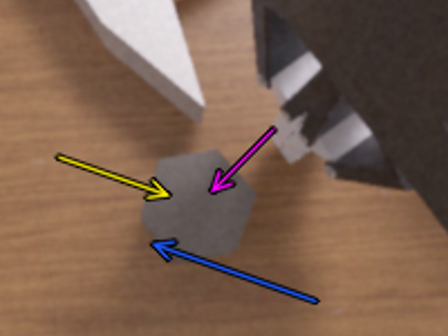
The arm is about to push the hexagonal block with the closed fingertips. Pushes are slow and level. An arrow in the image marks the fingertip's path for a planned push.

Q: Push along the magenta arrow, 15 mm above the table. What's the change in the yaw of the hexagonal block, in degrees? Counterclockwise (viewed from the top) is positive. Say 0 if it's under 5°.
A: 0
